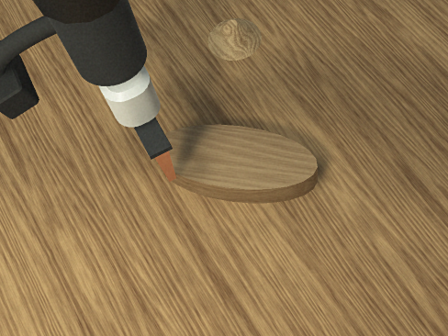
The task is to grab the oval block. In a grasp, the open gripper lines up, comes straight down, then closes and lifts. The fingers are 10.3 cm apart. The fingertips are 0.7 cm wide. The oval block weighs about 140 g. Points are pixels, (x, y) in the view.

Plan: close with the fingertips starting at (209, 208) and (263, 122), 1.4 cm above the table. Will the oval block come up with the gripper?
Yes
